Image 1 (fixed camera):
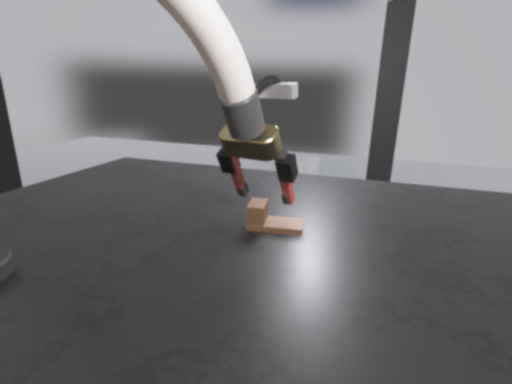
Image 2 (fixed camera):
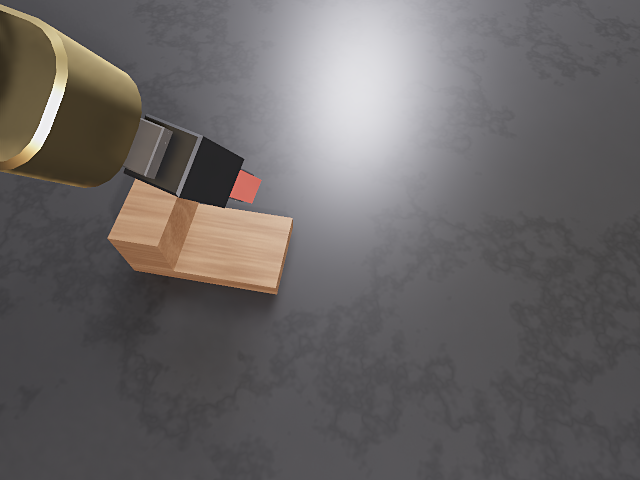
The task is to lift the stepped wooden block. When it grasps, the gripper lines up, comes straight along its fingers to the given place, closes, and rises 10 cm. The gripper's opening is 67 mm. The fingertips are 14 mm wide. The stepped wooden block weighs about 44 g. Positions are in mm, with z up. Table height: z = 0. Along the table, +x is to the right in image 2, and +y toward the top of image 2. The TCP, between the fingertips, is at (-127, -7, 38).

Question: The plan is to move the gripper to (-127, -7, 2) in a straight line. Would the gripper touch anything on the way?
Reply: Yes
